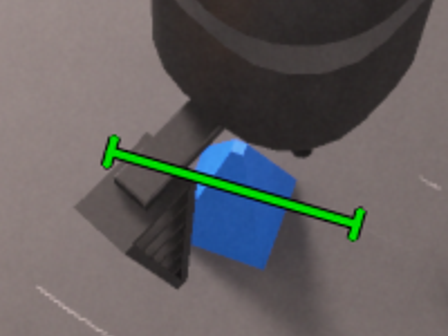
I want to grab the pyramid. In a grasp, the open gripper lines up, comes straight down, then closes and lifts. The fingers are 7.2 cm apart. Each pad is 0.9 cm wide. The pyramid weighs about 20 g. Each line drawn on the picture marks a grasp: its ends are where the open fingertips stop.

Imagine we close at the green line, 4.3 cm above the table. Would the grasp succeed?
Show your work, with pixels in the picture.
Open fingertips: (110, 151) and (356, 224)
Way in: clear.
The fingers overlap it by 2.3 cm from their tips.
Width at the pads: 1.2 cm
Once gripped, the pads press on it about 10° from head-on.
Weight: about 20 g
Center of mass: (235, 192), 0.4 cm horizontally from the middle of where it's gripped
The pads can hold that.
Answer: Yes
